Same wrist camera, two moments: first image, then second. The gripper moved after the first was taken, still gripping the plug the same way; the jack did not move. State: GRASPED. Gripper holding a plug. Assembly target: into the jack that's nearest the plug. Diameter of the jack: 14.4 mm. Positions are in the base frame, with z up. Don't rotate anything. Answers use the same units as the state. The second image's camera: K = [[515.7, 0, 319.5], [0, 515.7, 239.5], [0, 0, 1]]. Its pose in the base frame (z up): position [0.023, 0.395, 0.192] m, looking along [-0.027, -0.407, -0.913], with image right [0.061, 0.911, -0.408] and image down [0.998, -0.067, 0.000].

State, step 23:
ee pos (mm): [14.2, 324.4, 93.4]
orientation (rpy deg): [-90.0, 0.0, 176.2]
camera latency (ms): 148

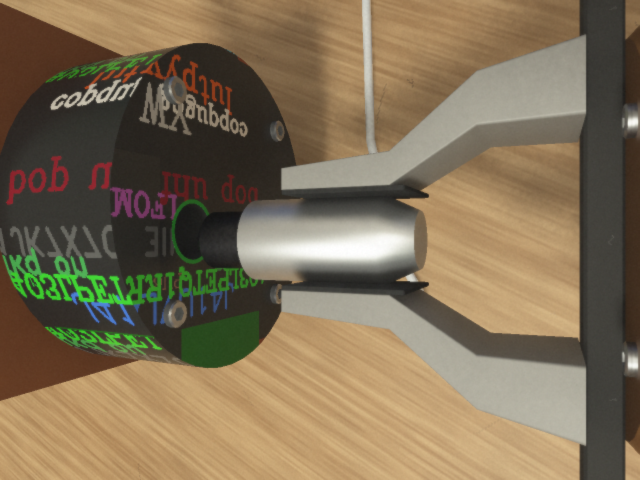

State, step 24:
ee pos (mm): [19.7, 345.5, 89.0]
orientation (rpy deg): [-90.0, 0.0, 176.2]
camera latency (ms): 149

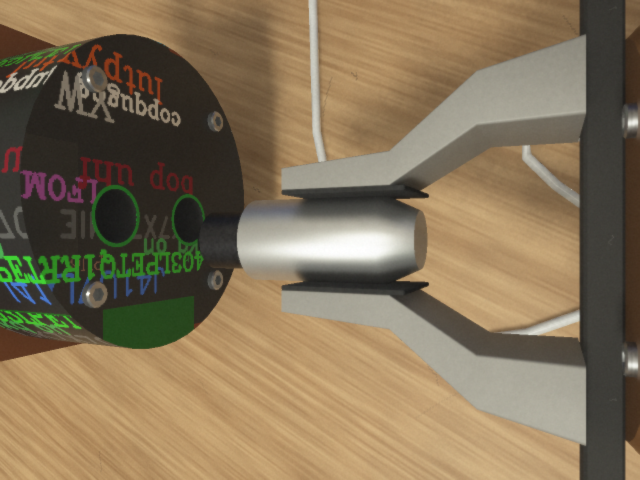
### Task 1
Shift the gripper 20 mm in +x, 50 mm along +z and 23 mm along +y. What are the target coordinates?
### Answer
[39.7, 368.5, 139.0]
